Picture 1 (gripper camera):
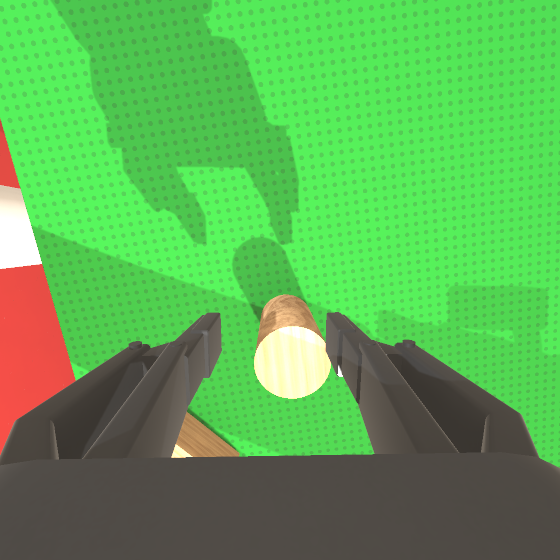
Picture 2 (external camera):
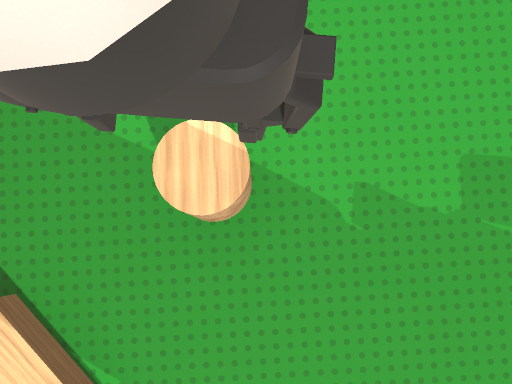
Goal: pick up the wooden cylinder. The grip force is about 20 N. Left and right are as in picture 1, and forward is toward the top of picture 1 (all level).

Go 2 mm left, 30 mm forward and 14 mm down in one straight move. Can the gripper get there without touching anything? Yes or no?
Yes
